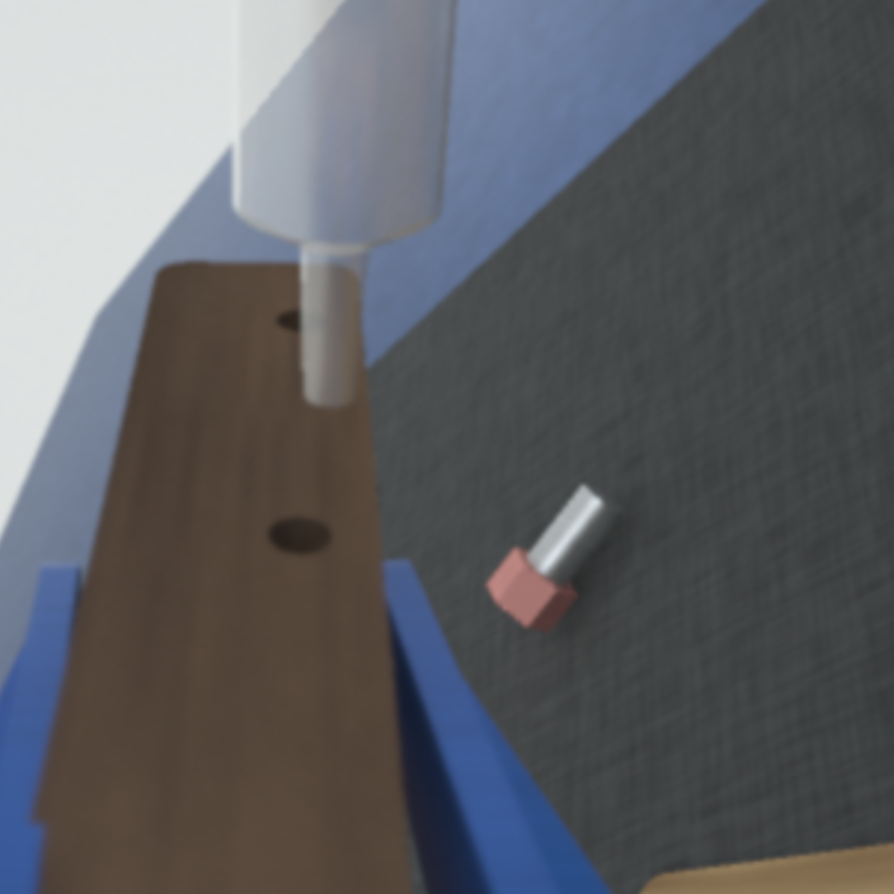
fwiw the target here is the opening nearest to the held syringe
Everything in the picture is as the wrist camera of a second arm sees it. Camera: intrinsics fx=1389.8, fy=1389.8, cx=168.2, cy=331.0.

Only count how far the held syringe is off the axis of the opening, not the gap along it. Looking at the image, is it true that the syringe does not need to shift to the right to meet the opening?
Yes

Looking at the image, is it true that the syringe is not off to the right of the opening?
No

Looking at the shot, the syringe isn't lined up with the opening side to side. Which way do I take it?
Left
